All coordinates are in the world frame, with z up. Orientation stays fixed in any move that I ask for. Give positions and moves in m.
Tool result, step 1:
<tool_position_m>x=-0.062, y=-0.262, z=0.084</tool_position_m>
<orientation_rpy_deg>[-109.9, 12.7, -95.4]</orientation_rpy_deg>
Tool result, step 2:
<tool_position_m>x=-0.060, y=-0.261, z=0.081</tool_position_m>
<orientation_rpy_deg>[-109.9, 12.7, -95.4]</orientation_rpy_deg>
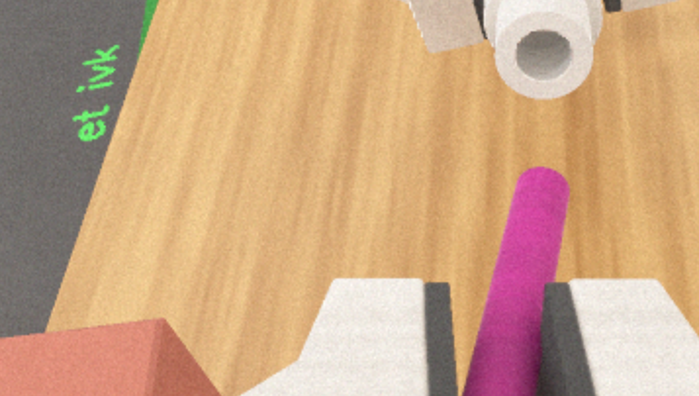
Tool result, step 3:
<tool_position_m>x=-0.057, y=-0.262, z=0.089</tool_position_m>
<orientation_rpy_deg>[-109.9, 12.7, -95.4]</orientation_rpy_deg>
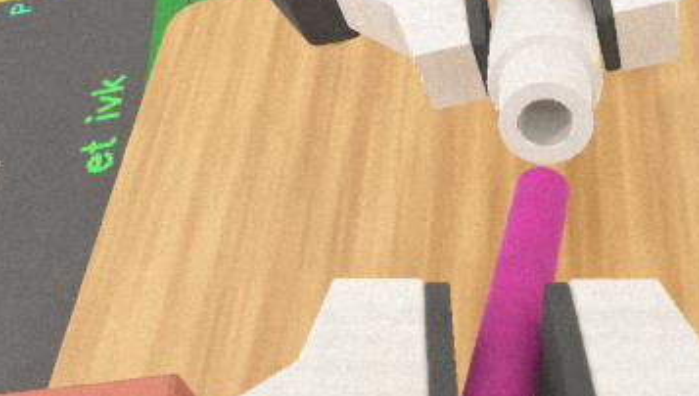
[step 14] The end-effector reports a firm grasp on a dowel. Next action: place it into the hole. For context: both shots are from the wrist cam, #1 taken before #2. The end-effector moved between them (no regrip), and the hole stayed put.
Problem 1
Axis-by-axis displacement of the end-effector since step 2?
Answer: x=0.003, y=-0.001, z=0.008
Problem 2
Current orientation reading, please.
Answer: [-109.9, 12.7, -95.4]
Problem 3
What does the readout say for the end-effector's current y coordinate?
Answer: -0.262
